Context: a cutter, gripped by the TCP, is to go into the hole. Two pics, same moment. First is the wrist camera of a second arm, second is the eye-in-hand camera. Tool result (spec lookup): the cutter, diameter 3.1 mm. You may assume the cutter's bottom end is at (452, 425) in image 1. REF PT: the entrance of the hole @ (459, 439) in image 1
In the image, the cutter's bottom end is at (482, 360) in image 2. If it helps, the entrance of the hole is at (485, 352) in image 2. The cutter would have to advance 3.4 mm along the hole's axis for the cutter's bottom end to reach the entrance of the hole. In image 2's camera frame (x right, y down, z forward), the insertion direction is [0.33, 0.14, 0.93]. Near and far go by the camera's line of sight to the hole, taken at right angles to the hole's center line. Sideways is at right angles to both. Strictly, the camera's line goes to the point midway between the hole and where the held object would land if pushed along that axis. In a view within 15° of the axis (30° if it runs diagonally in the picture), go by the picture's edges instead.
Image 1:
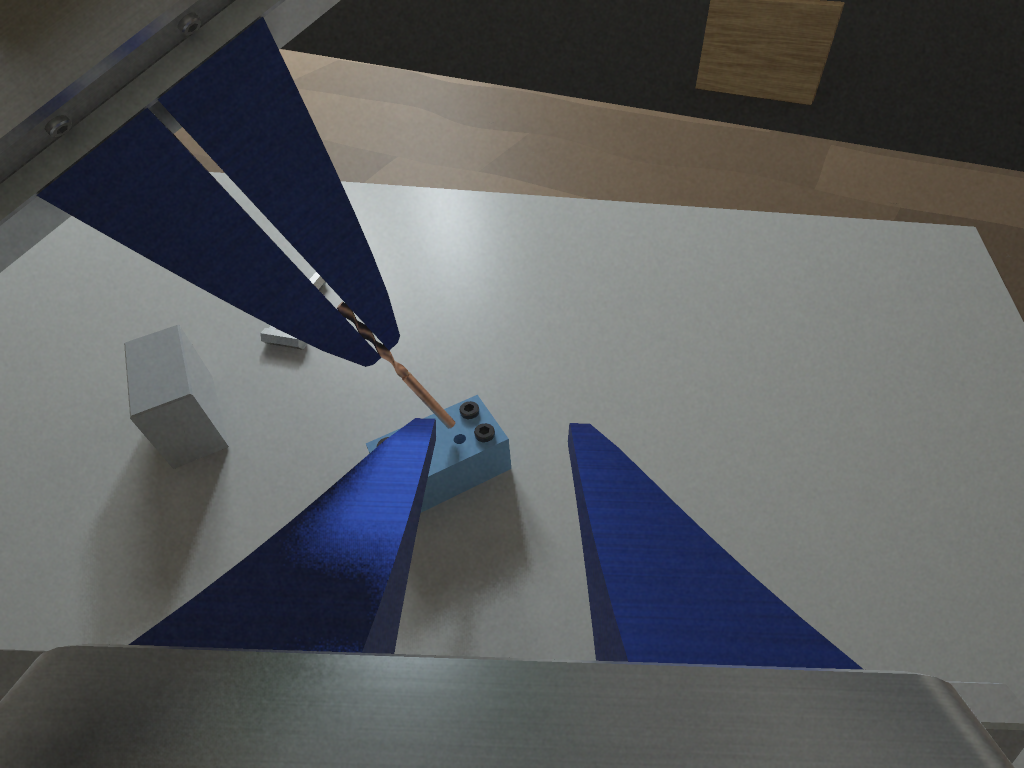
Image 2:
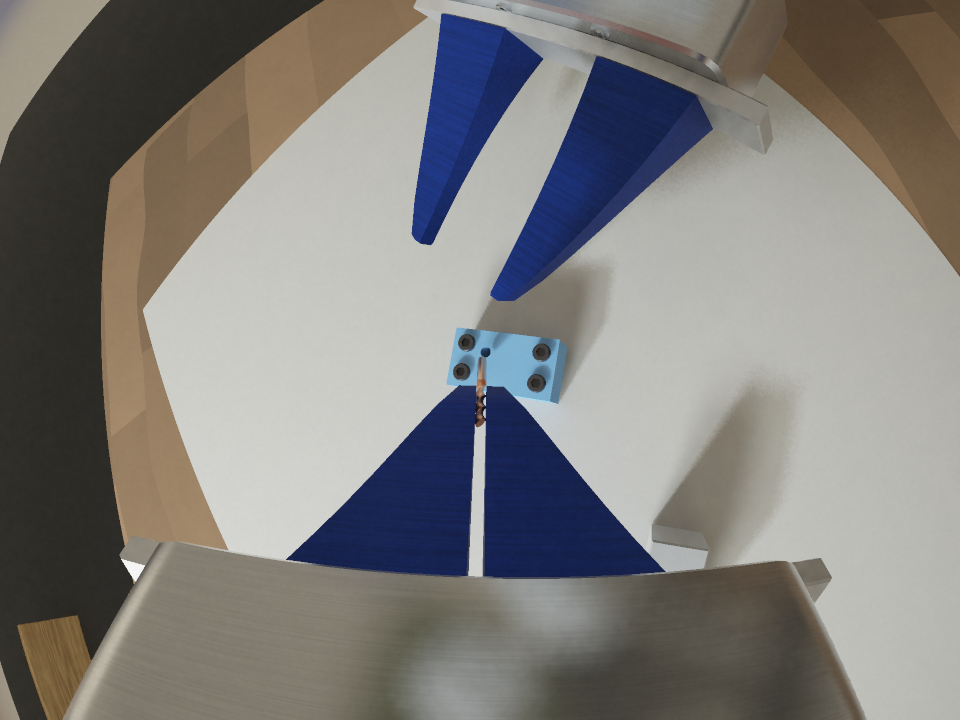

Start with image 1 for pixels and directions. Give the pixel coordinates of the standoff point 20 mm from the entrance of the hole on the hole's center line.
(451, 395)
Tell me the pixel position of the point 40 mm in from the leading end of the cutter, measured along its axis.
(363, 330)
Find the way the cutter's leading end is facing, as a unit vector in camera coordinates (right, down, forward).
[0.57, 0.68, 0.46]
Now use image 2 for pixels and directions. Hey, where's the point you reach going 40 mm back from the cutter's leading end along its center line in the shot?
(480, 407)
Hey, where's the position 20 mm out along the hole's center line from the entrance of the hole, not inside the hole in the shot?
(465, 342)
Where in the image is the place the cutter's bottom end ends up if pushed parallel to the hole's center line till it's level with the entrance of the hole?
(485, 361)
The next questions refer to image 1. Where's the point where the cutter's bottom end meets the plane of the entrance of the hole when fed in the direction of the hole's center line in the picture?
(453, 432)
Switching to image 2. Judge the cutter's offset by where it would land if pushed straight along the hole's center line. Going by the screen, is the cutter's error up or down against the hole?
The error is down on the screen.
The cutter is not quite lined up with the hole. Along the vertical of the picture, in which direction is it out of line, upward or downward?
Downward
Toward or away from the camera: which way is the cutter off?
Toward the camera
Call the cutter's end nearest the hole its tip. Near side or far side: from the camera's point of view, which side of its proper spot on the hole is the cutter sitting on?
Near side
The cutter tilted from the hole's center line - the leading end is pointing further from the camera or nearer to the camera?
further
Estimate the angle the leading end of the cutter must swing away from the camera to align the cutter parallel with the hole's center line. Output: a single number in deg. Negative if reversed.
-28.8
